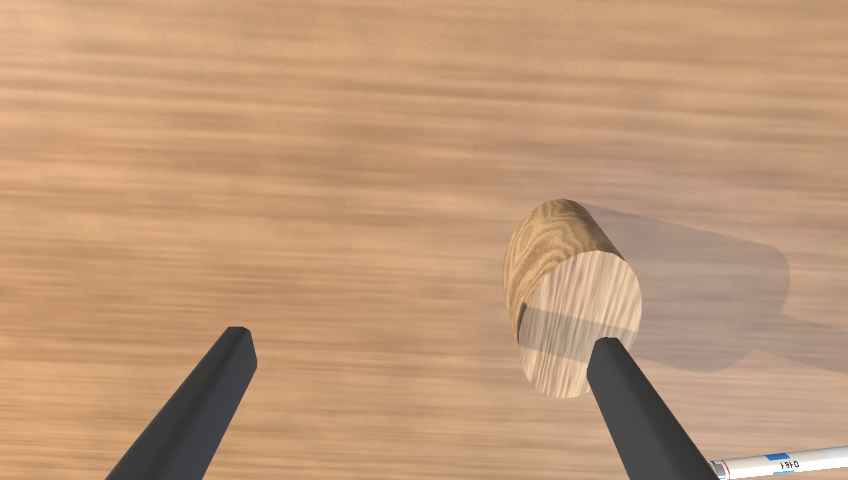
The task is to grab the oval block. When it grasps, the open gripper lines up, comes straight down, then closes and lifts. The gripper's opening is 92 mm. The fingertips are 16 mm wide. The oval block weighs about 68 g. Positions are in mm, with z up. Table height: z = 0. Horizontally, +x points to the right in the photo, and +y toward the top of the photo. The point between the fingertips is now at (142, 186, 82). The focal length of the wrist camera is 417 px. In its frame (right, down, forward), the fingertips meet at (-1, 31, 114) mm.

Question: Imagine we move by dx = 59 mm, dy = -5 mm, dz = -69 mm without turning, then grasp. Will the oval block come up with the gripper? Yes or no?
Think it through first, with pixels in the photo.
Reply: Open fingertips: (457, 241) and (675, 247)
Their height above the table: 13 mm
Way in: clear.
The fingers overlap it by 31 mm from their tips.
Width at the pads: 40 mm
Once gripped, the pads press on it about 15° from head-on.
Weight: about 68 g
Center of mass: (562, 297), 21 mm horizontally from the middle of where it's gripped
The pads can hold that.
Answer: Yes
